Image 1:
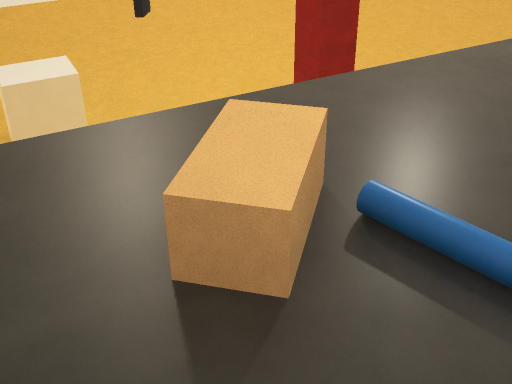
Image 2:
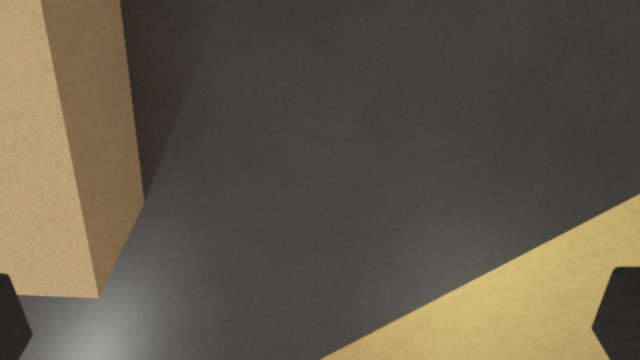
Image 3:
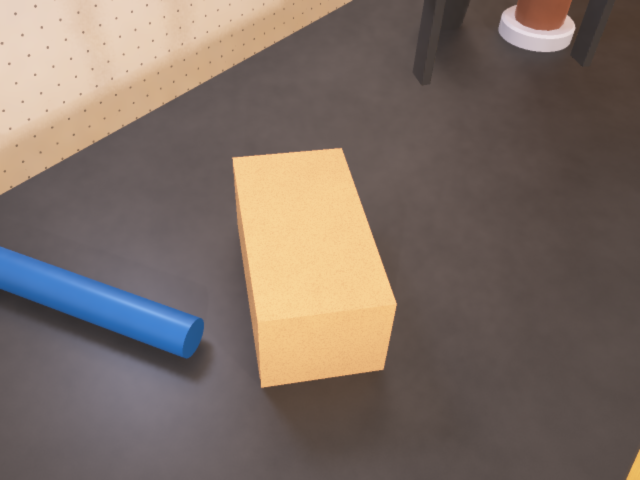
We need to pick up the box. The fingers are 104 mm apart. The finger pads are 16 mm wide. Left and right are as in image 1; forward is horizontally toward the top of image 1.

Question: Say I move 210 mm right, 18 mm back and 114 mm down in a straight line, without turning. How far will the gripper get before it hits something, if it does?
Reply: About 205 mm
